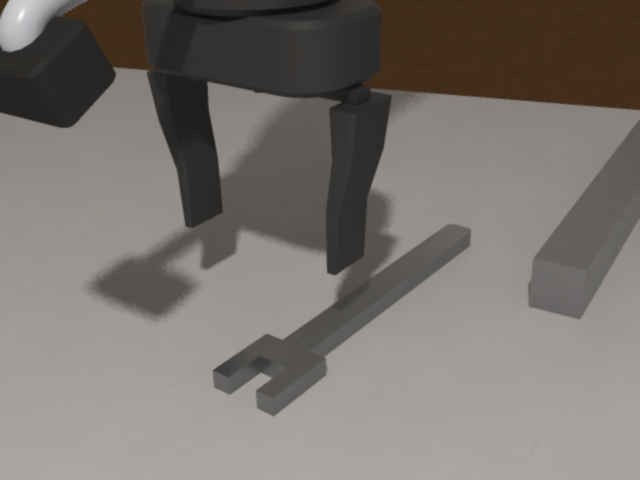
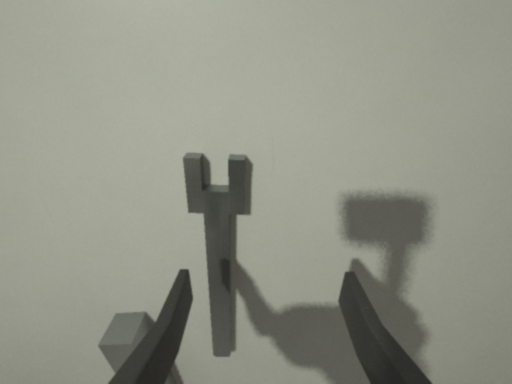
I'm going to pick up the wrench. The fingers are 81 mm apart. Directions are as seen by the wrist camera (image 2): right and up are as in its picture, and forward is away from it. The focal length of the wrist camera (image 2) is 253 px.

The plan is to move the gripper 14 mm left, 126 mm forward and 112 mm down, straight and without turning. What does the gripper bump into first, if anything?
The table

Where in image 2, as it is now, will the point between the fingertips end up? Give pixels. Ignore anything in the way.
(248, 348)
